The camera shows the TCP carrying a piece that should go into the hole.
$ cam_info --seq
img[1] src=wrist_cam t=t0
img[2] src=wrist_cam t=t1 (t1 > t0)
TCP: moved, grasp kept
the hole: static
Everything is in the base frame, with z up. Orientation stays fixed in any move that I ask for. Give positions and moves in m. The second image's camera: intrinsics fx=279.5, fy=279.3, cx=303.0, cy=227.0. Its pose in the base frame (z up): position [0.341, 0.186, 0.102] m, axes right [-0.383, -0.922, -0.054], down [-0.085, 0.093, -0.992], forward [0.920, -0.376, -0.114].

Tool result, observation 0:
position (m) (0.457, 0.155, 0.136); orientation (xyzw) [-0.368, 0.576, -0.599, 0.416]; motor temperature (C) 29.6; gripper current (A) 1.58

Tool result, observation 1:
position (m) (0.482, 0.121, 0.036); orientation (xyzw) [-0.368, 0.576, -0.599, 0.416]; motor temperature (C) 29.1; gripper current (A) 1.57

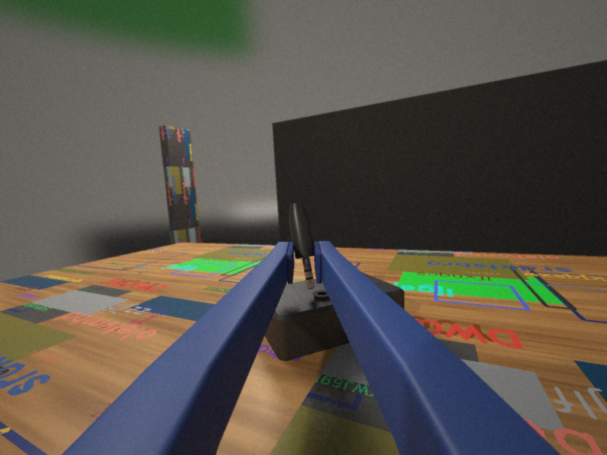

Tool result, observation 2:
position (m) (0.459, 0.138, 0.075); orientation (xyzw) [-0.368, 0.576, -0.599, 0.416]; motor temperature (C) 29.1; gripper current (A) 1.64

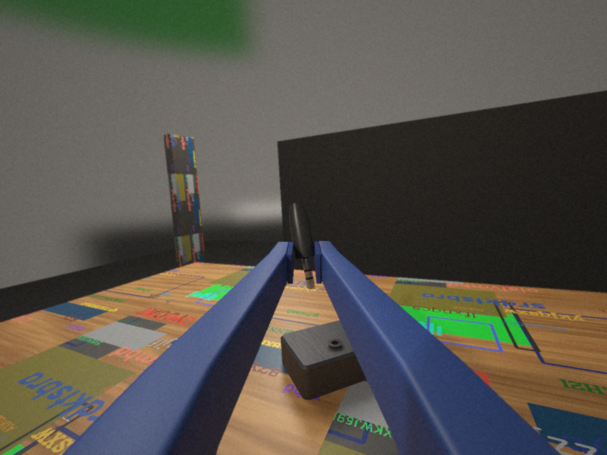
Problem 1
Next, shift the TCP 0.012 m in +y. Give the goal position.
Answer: (0.459, 0.150, 0.075)
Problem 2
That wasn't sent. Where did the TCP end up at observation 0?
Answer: (0.457, 0.155, 0.136)
